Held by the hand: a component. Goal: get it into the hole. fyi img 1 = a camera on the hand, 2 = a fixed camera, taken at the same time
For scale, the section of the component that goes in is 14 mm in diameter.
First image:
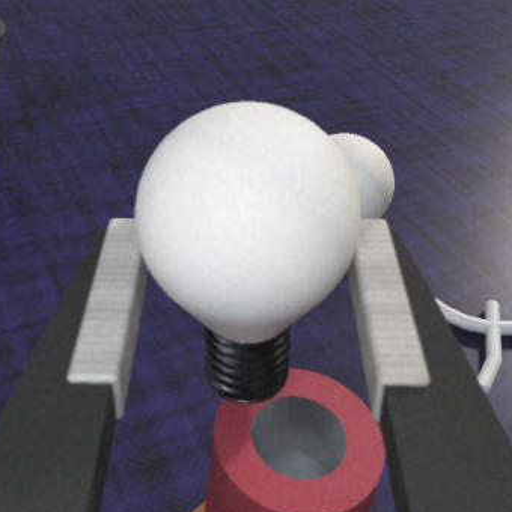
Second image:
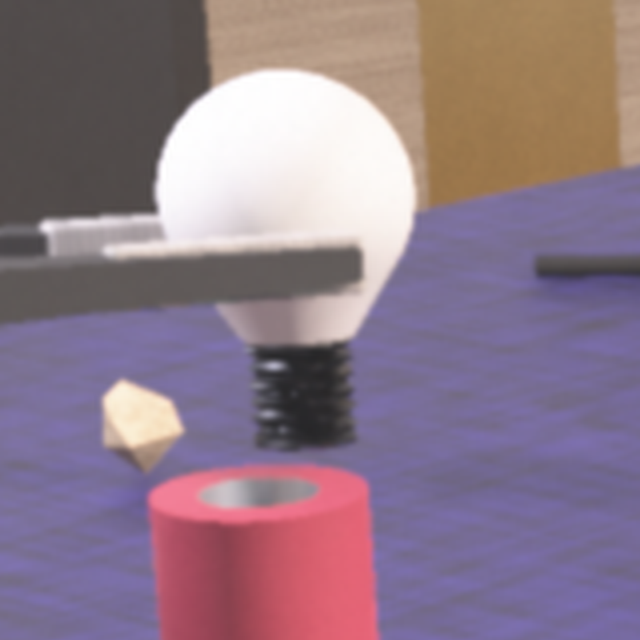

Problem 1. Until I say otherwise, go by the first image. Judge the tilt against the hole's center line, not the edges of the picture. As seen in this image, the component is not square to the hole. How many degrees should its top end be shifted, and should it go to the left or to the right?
6 degrees, to the right
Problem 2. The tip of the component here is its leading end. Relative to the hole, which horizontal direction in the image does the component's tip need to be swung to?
Left
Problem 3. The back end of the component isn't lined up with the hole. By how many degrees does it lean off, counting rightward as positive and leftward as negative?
-6°
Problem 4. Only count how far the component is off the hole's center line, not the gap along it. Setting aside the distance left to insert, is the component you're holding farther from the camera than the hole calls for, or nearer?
Farther
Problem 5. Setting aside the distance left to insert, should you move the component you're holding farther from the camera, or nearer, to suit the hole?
Nearer
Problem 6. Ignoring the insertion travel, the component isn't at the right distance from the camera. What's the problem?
It's too far from the camera.
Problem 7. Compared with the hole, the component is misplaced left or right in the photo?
Left
